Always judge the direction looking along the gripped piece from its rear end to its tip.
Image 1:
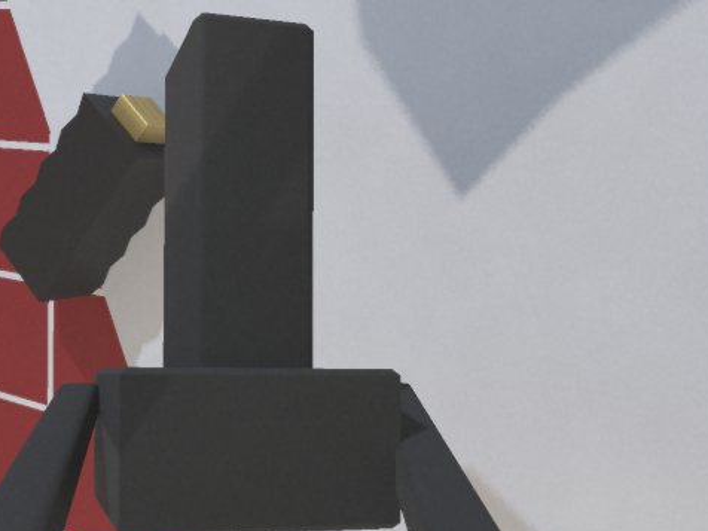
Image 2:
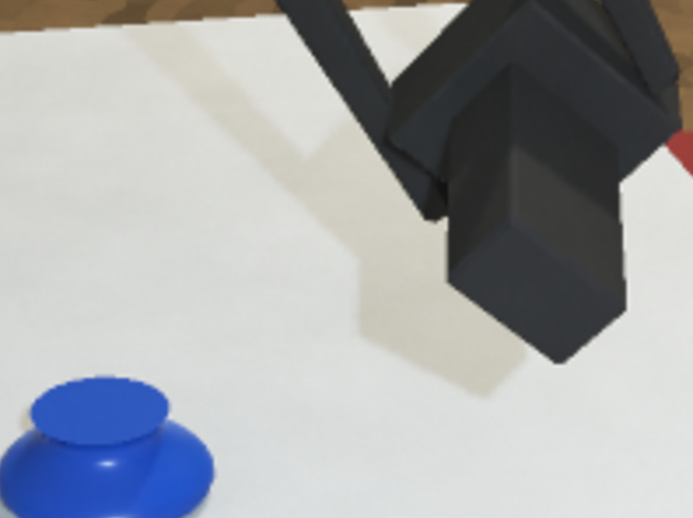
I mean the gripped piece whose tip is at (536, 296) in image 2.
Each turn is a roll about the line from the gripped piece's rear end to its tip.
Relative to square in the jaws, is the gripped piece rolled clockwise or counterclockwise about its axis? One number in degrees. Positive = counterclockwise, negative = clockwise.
-14
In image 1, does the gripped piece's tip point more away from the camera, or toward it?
away
